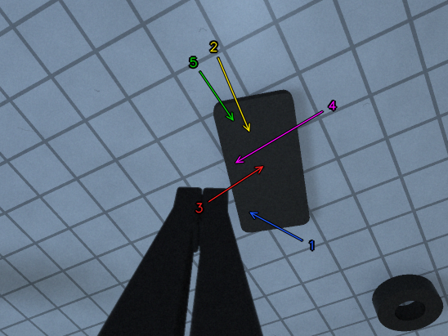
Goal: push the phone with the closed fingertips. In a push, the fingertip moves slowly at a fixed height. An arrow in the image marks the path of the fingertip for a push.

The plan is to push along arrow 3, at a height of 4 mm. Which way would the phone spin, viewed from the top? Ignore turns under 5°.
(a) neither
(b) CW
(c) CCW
a
